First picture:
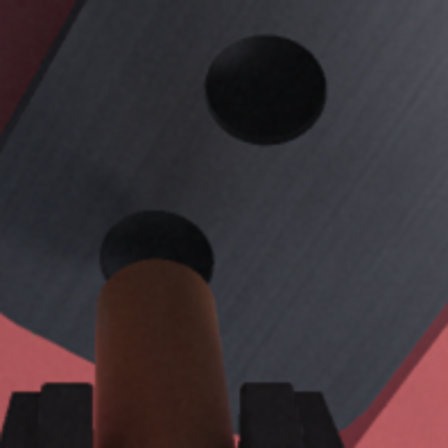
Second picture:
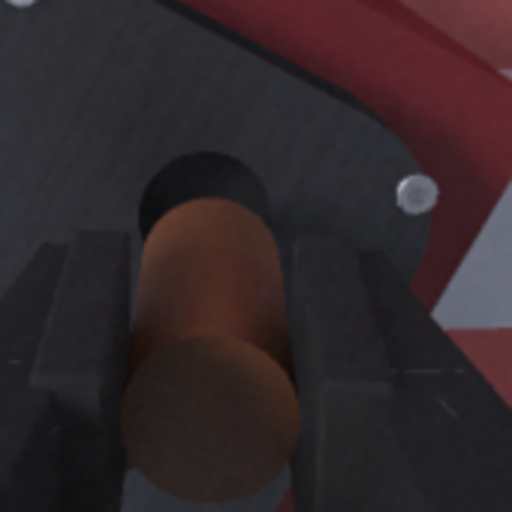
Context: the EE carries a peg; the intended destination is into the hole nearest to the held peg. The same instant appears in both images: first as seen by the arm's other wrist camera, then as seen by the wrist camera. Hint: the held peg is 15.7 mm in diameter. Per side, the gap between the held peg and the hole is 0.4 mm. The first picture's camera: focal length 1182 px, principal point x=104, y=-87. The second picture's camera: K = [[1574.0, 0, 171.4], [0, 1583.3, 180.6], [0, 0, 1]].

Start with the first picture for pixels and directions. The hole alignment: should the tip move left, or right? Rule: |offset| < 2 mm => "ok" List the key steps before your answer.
Tip at x=155, y=311, hole at x=156, y=260
Gap along the axis ≈ 14.0 mm
Pushed straight in, it lands at x=160, y=251
Its miss has a component of 3.1 px right
Scale that way ≈ 7.03 px/mm
Offset = 3.1 / 7.03 = 0.4 mm
Final answer: ok
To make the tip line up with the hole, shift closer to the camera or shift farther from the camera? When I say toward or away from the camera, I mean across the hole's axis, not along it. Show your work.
The first picture: tip at x=155, y=311, hole at x=156, y=260
The second picture: tip at x=210, y=264, hole at x=205, y=216
Let g be the gap along the axis, d the offset away from the first picture's camera, and s the offset to the right in the first picture
s ≈ 0.4 mm
In the first picture it looks 6.3 mm out along the axis: 0.55 g + 0.83 d = 6.3
In the second picture it looks 5.4 mm out along the axis: 0.29 g - 0.89 d - 0.35 s = 5.4
Solving: g = 14.0 mm, d = -1.7 mm
Final answer: farther
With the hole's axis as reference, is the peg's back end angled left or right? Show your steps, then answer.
Tip at x=155, y=311
20 mm back along its center line: x=162, y=418
If it were straight, that would be at x=146, y=418
The difference has a component of 16.3 px right
At about 8.72 px/mm, that's 16.3 / 8.72 = 1.9 mm
Its back end leans asin(1.9 / 20) = 5° that way, so its tip points left
Final answer: right
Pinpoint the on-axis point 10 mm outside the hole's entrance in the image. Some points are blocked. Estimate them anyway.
x=152, y=303
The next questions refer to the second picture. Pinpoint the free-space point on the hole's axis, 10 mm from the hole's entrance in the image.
x=212, y=240
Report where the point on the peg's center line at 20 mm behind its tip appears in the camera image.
x=210, y=324
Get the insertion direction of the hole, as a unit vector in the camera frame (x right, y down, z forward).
[-0.07, -0.25, 0.96]
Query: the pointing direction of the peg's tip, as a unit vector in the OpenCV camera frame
[0.03, -0.25, 0.97]
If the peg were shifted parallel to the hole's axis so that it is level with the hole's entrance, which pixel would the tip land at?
x=200, y=229
